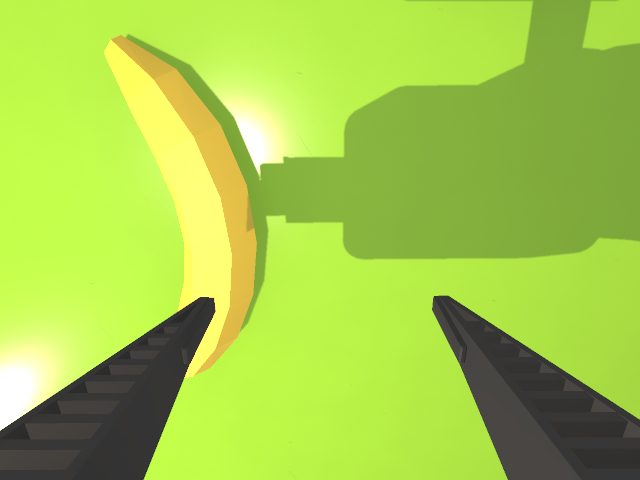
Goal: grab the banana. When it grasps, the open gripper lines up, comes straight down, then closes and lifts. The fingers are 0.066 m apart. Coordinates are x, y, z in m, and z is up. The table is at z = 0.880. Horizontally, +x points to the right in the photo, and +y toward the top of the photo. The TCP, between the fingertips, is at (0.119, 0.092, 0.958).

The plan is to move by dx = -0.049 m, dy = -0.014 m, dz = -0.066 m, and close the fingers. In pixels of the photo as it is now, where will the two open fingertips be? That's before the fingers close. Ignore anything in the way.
(152, 259) and (290, 258)

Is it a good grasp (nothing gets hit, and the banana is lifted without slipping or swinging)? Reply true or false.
true

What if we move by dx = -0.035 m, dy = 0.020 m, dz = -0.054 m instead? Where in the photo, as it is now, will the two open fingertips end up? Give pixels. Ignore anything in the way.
(159, 194) and (317, 193)

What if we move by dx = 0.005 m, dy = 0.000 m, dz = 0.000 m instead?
(230, 304) and (447, 302)

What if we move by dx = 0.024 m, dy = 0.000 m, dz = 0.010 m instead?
(292, 322) and (528, 320)

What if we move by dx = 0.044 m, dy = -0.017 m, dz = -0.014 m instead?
(355, 325) and (543, 324)

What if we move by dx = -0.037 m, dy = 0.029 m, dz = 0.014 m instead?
(39, 229) and (308, 227)

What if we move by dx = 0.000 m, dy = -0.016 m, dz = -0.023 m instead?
(235, 309) and (411, 308)

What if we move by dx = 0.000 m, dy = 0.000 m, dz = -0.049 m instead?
(245, 244) and (401, 243)

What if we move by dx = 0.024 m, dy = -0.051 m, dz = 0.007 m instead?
(297, 446) and (495, 446)
